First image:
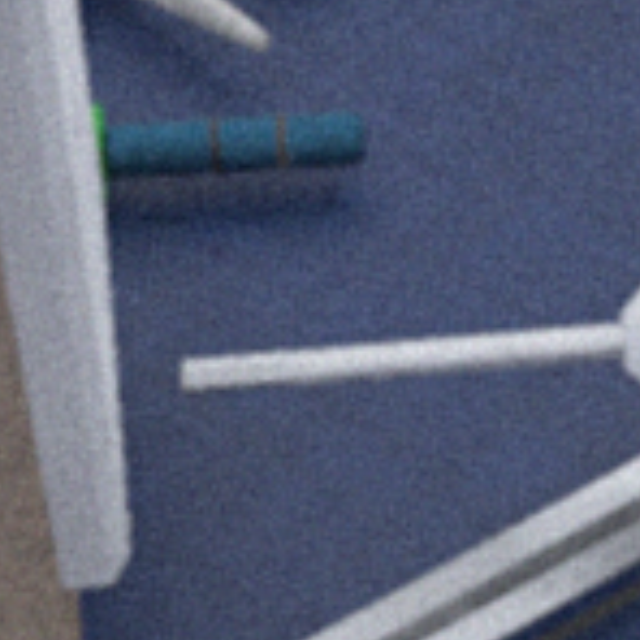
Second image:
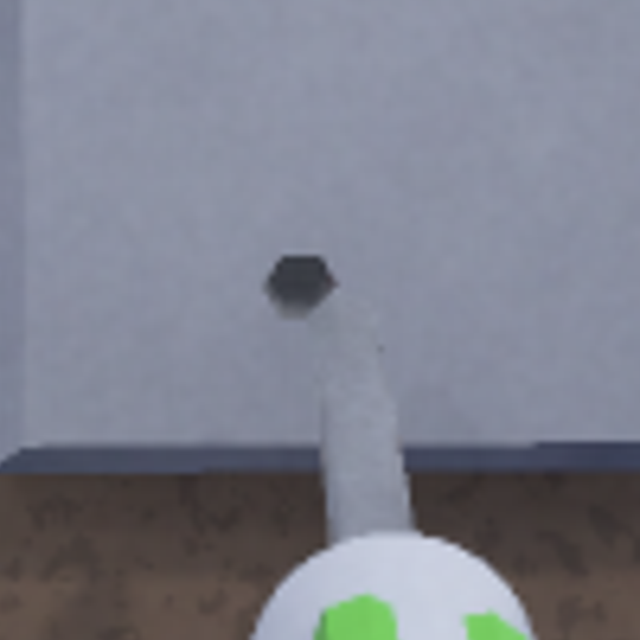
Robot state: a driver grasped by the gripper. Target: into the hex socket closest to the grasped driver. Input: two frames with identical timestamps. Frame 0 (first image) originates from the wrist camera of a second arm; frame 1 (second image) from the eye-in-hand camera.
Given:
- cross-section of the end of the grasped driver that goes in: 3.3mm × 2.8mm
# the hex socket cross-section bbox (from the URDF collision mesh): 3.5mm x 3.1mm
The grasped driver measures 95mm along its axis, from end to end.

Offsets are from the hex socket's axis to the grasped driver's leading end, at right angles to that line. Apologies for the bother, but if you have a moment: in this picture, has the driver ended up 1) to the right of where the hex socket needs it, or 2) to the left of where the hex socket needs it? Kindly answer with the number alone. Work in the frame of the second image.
1
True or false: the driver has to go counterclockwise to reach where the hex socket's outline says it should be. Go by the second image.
True.
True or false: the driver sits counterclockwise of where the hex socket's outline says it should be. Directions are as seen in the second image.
False.
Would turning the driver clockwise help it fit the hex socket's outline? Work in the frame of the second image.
No.
